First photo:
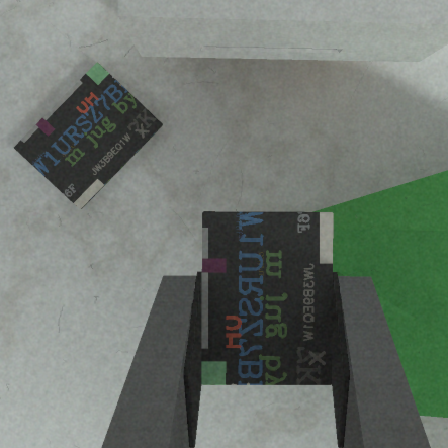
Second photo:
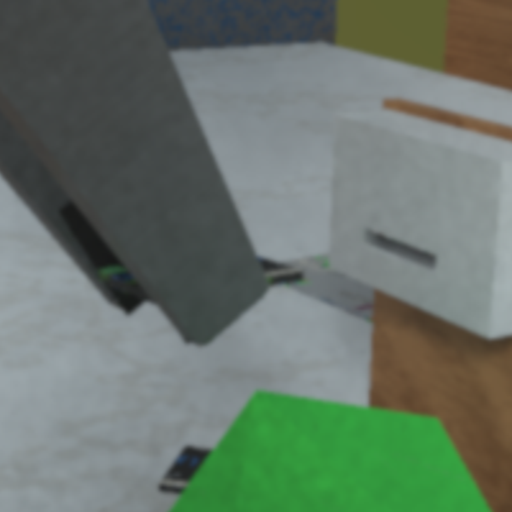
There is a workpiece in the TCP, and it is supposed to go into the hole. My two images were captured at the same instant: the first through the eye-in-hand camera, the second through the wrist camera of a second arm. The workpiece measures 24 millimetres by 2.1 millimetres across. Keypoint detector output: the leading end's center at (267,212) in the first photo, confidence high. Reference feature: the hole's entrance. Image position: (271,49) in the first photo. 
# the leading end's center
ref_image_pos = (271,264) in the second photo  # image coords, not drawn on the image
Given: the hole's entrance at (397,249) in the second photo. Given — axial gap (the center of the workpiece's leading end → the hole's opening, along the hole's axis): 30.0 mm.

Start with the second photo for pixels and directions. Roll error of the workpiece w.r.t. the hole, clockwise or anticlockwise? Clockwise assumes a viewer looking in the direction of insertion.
anticlockwise
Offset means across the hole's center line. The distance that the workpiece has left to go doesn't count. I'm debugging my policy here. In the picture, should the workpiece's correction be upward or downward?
Downward
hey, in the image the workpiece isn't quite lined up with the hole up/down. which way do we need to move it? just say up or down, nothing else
down
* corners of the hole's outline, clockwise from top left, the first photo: (203,46), (339,49), (336,52), (203,49)
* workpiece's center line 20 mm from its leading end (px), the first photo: (267,319)
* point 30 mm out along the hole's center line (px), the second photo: (272,268)
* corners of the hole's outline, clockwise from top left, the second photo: (362,229), (434,257), (433,271), (362,242)
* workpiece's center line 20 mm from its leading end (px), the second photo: (181,278)
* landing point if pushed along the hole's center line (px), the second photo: (395,245)
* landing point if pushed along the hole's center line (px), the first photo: (268,48)
